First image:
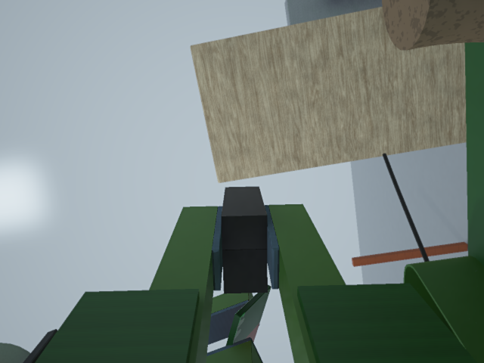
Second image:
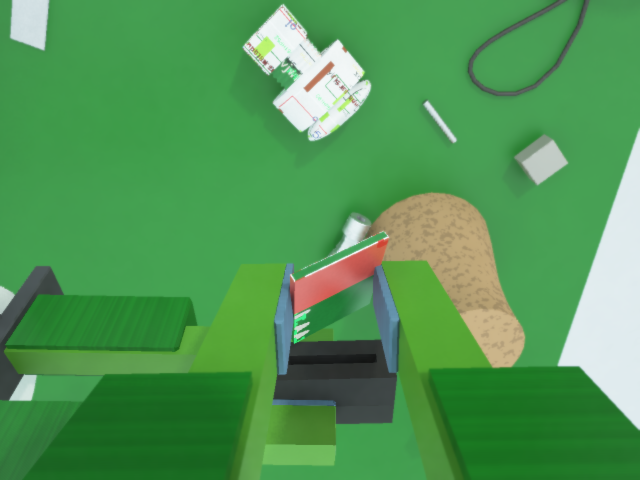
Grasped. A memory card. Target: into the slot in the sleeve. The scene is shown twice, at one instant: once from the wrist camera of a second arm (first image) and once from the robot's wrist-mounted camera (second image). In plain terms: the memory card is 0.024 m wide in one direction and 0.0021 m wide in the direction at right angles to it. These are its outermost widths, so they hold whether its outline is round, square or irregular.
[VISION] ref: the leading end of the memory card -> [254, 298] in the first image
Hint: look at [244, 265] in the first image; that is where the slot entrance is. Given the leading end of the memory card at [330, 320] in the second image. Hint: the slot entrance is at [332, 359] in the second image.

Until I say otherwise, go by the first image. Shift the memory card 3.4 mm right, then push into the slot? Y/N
No. That move goes the wrong way. Tilt the memory card's tail end 15 degrees right and 5 degrees toward the camera, pivoting on its leading end. Twist it 31 degrees clockwise, as seen from its tail end. Shift the memory card 3.4 mm left. Then guide it straight in.
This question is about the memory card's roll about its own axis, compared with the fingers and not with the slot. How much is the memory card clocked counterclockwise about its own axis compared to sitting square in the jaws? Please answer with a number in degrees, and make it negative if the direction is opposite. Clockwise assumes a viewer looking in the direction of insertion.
30
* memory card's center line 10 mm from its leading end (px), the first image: [247, 321]
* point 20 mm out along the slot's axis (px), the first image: [245, 317]
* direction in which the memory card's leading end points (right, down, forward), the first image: [0.24, -0.92, -0.30]
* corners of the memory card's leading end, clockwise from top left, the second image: [290, 337], [365, 298], [369, 304], [294, 344]
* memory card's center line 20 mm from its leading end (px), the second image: [336, 283]
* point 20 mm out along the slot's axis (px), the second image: [330, 311]
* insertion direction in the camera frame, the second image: [0.04, 0.77, 0.63]
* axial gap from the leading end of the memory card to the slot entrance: 12.7 mm
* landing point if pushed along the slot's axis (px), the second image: [332, 349]
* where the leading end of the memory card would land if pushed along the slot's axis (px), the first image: [254, 265]
